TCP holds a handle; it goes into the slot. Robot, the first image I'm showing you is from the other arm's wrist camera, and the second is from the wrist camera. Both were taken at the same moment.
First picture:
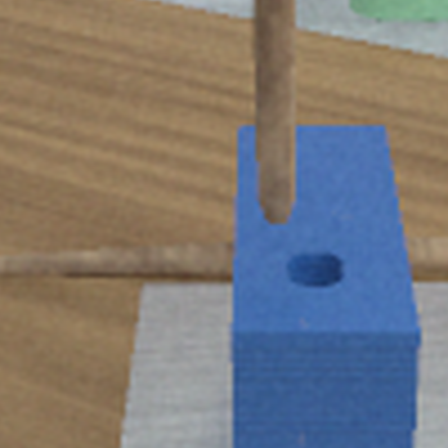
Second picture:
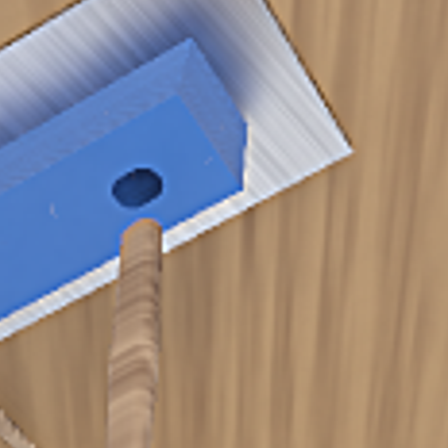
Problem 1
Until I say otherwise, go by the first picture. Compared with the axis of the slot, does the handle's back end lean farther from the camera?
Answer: No
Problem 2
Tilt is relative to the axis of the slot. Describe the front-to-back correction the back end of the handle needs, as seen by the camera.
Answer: Leaning away from the camera
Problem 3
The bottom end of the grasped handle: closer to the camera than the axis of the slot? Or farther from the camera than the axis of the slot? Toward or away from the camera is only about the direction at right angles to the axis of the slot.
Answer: Farther
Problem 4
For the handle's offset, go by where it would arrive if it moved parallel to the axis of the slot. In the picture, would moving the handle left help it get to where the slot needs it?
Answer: No
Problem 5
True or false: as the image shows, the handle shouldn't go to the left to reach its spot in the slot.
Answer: True
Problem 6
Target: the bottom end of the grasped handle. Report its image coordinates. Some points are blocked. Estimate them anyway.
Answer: [277, 215]
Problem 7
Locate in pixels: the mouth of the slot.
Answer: [315, 269]
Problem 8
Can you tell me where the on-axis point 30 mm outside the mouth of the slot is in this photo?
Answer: [319, 72]
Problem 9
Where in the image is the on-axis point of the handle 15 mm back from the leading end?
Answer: [275, 121]
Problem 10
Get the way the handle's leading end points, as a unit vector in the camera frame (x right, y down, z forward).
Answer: [0.03, 0.81, 0.59]
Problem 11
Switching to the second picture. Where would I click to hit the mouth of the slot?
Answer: [137, 188]
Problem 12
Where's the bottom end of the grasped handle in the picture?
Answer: [142, 227]
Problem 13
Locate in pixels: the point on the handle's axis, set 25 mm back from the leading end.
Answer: [139, 277]
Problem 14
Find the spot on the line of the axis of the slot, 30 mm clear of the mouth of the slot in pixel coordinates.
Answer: [120, 249]
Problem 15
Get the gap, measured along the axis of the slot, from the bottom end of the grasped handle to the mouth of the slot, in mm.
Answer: 7.8
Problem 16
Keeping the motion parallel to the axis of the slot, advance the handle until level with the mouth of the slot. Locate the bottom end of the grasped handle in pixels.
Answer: [146, 211]
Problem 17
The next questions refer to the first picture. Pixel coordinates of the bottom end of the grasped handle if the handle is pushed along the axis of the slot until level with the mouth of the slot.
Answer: [276, 264]
